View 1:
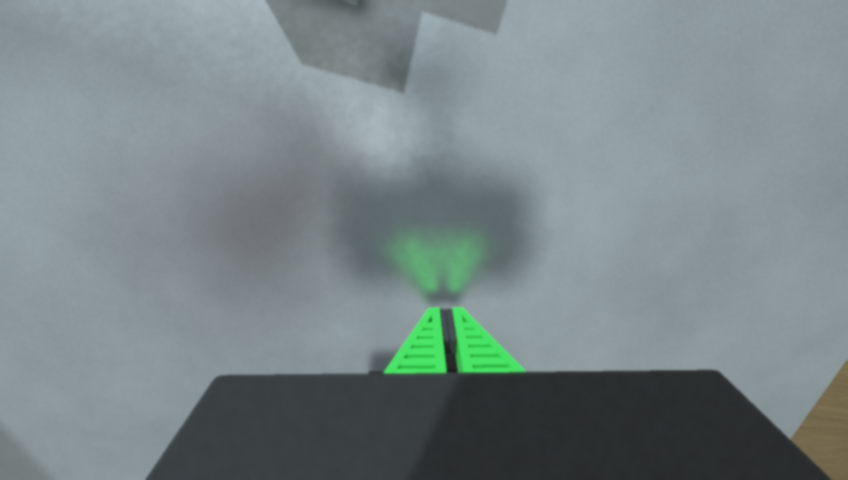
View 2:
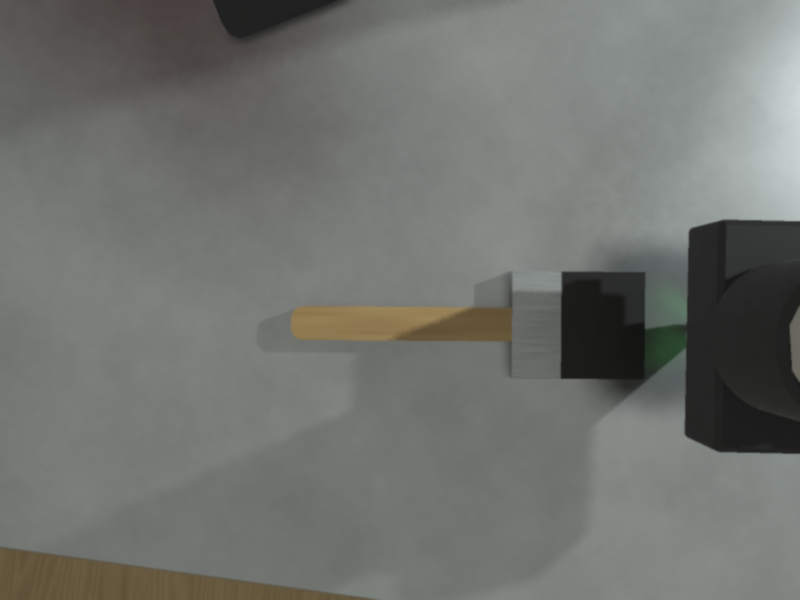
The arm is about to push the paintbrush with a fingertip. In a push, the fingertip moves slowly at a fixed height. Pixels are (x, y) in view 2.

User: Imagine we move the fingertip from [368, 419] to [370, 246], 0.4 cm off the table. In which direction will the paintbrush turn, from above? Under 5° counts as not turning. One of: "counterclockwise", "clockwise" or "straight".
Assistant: clockwise
